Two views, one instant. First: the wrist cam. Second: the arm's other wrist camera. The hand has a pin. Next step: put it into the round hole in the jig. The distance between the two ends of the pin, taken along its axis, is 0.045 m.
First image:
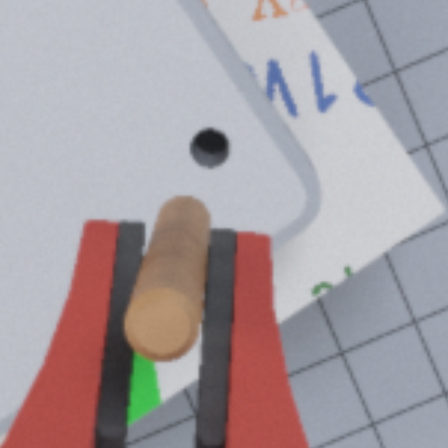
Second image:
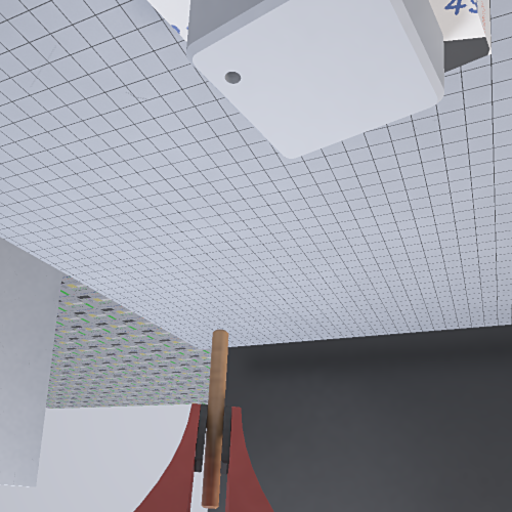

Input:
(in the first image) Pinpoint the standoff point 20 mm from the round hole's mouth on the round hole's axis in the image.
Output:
x=207, y=165
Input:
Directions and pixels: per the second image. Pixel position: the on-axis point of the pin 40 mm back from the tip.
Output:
x=211, y=488
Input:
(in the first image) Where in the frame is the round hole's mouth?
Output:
x=210, y=148
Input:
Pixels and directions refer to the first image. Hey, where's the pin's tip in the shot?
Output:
x=184, y=221
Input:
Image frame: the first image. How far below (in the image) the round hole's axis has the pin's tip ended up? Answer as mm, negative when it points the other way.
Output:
-1.0
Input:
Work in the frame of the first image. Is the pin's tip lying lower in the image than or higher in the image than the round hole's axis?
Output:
Higher
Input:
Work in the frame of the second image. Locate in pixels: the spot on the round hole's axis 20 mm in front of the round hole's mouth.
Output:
x=228, y=140
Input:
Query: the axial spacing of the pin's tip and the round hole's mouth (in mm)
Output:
74.2 mm
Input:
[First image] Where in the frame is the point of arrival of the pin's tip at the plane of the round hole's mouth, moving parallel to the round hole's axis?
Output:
x=200, y=139
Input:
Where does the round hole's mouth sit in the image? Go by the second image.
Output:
x=232, y=77
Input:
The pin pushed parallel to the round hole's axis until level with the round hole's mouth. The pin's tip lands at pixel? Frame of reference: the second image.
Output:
x=236, y=80
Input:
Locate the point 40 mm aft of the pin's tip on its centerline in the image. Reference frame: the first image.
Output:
x=165, y=312
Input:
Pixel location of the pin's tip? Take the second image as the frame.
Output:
x=220, y=331
